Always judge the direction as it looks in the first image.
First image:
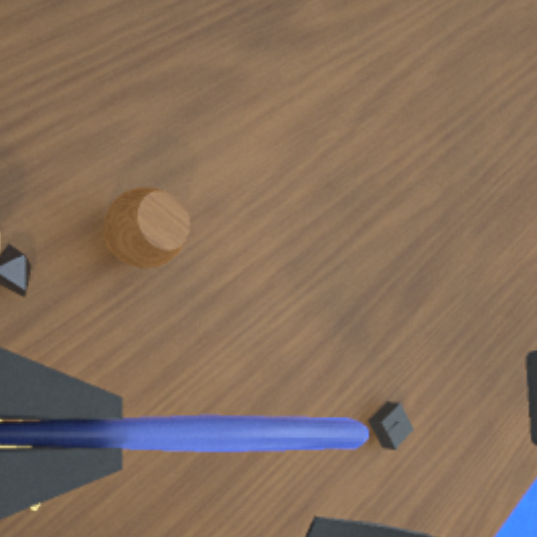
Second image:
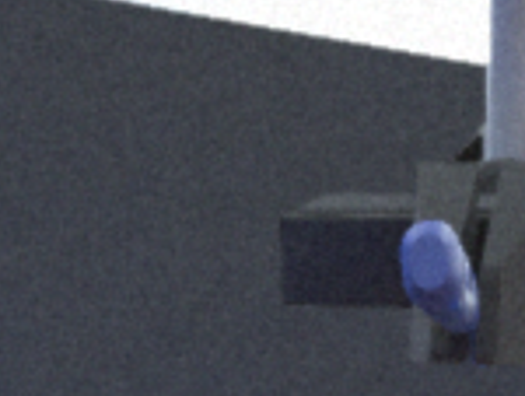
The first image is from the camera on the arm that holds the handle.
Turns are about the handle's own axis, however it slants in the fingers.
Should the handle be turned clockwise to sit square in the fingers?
no
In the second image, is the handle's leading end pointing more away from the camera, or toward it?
toward
